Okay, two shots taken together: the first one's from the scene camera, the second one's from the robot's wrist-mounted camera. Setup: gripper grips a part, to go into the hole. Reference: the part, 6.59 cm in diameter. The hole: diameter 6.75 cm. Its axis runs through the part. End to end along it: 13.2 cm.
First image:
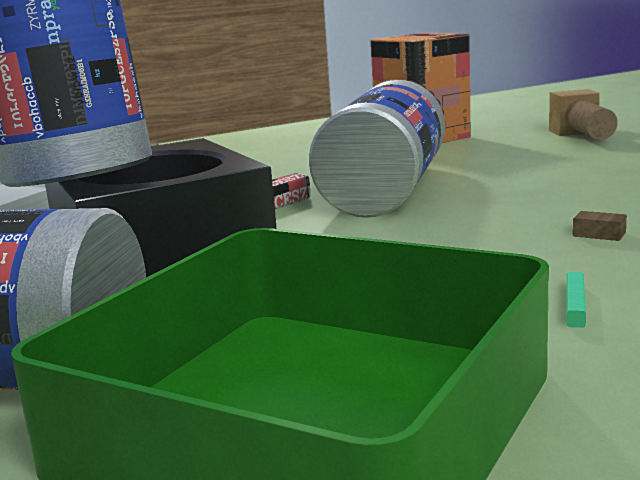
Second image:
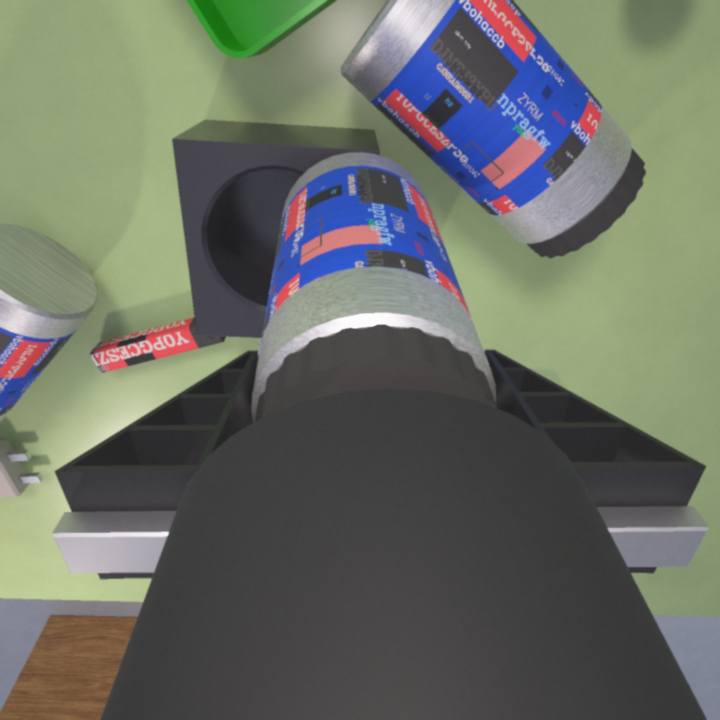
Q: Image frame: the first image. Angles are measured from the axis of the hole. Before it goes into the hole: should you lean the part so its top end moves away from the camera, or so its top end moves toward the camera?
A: toward
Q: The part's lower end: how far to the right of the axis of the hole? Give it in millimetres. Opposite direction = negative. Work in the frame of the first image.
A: -32.3
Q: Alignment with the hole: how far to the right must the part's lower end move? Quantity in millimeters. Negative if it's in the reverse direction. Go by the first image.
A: 32.3
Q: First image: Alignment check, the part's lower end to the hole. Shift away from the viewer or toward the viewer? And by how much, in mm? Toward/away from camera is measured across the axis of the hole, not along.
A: 19.3 mm away
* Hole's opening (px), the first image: [151, 165]
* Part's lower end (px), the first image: [79, 171]
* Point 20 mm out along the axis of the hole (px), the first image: [145, 123]
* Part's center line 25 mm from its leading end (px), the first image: [66, 115]
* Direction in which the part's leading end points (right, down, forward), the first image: [0.16, 0.96, 0.22]
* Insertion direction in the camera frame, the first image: [0.07, 0.95, 0.31]
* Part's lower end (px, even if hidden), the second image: [356, 226]
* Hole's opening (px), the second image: [279, 245]
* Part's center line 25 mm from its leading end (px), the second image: [359, 252]
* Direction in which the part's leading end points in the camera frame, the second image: [-0.05, -0.63, 0.77]
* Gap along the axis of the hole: 5.2 mm
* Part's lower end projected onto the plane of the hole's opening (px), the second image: [356, 222]
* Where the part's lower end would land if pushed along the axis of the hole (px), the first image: [81, 183]
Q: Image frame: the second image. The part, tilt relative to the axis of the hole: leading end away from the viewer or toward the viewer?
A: Toward
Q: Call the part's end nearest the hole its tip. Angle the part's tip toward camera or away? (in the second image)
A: away
